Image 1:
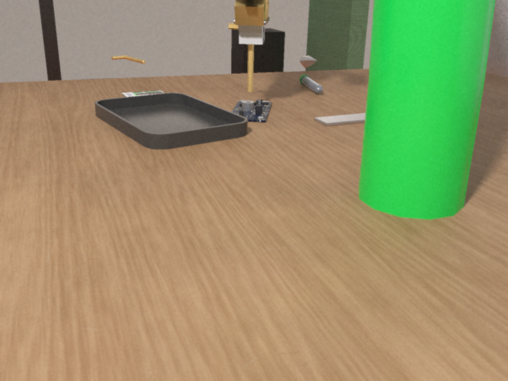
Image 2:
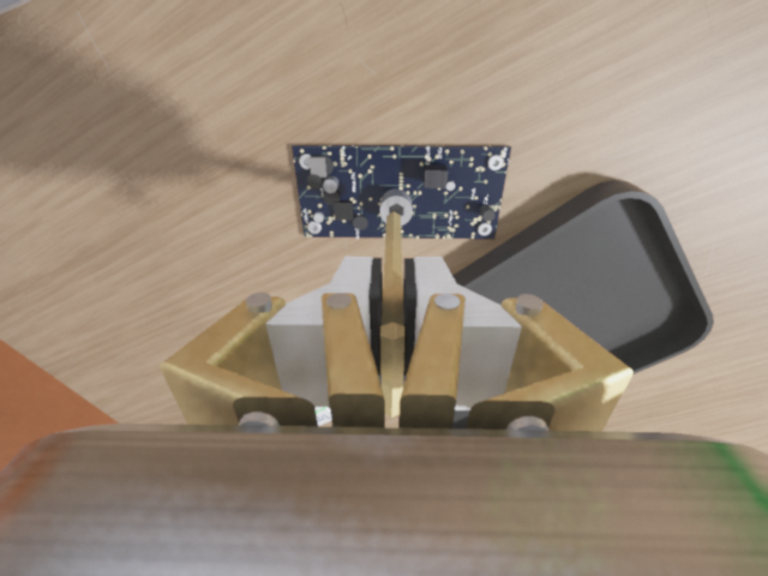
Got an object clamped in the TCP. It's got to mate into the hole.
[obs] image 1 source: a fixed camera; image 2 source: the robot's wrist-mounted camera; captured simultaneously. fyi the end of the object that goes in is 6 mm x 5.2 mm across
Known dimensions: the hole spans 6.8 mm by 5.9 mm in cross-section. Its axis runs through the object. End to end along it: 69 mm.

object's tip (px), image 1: (250, 91)
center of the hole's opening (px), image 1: (248, 101)
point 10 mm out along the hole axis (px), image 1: (248, 92)
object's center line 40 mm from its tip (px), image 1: (250, 53)
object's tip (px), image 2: (393, 218)
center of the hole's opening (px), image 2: (396, 211)
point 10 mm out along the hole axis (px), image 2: (396, 222)
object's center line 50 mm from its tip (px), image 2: (392, 298)
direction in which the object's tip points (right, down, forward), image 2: [0.03, -0.56, 0.83]
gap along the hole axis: 10.7 mm
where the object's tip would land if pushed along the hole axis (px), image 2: (393, 207)
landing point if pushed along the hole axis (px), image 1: (249, 101)
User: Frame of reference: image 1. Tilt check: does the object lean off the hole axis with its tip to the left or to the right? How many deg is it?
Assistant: 0 degrees
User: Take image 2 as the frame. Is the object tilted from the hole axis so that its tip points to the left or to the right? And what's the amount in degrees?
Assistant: 0 degrees
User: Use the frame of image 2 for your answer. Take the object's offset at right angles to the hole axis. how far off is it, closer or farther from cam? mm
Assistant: closer, 1.6 mm
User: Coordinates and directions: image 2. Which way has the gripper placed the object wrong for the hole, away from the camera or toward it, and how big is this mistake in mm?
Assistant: Toward the camera, 1.6 mm.
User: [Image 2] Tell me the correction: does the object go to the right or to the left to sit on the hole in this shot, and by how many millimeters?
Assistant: To the right, 1.1 millimeters
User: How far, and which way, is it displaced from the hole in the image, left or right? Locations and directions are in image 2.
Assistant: 1.1 mm left
